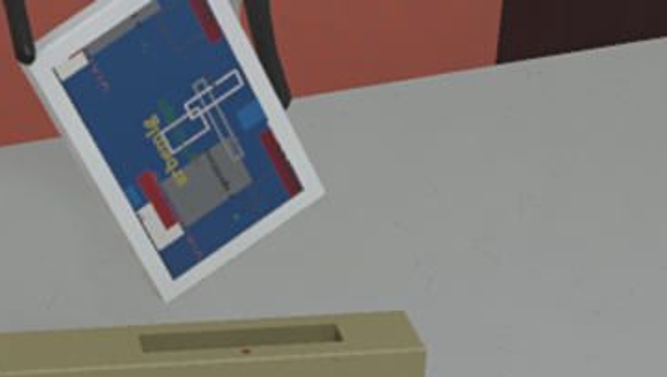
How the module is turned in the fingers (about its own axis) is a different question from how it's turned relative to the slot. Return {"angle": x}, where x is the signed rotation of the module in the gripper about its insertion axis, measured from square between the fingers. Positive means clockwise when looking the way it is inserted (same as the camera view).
{"angle": 7}
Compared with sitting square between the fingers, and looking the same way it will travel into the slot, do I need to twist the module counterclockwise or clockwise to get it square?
counterclockwise
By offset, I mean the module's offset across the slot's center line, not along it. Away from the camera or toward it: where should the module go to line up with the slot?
Toward it
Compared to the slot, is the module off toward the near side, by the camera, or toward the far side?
Toward the far side, 21.5 mm.
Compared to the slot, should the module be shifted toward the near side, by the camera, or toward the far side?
Toward the near side, 21.5 mm.
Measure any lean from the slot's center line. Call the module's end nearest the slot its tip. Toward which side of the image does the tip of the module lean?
Right
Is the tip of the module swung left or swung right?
It's swung right.
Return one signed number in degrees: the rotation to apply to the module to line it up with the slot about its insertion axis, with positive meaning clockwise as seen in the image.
15
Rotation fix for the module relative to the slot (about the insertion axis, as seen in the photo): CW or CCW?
CW
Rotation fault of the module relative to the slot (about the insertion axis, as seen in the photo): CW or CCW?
CCW
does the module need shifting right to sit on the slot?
yes
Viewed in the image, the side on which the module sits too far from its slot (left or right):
Left
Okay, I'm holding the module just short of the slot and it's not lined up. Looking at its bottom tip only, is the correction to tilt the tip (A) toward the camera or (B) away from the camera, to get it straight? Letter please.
A
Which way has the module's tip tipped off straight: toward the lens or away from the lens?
Away from the lens, by 5°.
